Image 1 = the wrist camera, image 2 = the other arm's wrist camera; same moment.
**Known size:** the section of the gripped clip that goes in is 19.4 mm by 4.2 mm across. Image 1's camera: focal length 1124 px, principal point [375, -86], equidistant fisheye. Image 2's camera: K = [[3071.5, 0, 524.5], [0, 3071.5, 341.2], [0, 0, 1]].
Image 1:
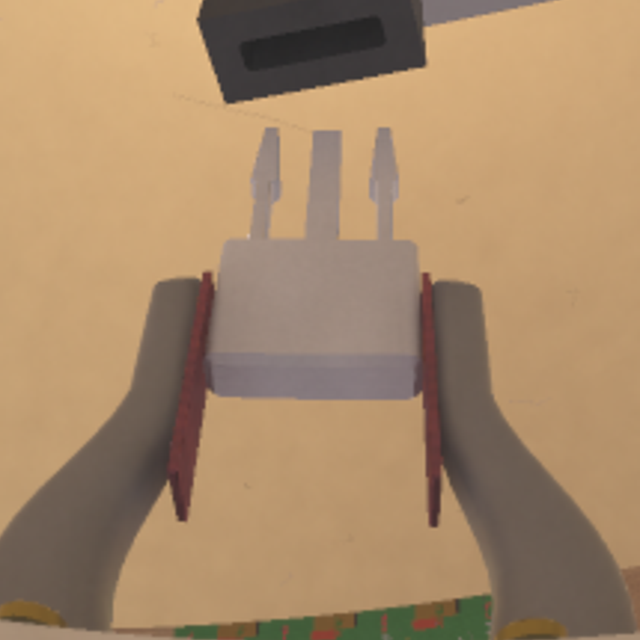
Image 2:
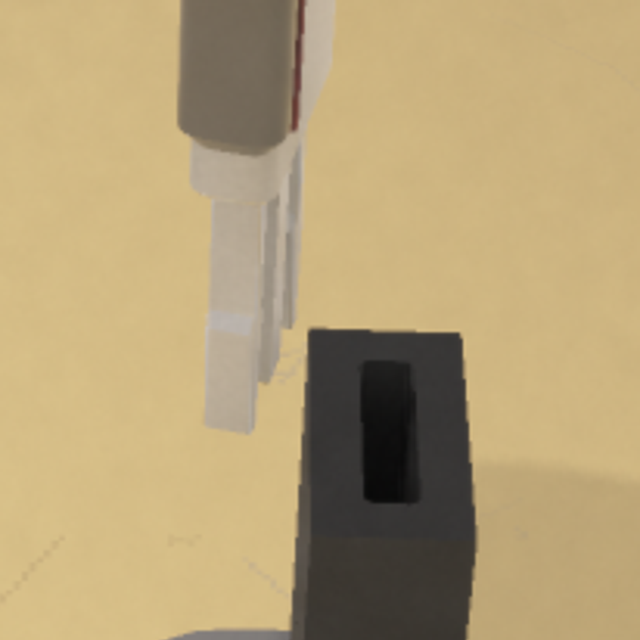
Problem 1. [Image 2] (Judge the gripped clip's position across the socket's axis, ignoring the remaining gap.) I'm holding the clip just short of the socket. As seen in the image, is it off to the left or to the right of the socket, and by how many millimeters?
To the left, 12.5 mm

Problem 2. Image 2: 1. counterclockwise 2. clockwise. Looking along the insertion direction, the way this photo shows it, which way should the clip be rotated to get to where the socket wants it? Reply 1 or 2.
1

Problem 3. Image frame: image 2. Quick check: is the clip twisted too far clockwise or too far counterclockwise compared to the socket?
clockwise

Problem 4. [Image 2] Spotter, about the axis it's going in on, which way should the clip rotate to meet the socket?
Counterclockwise
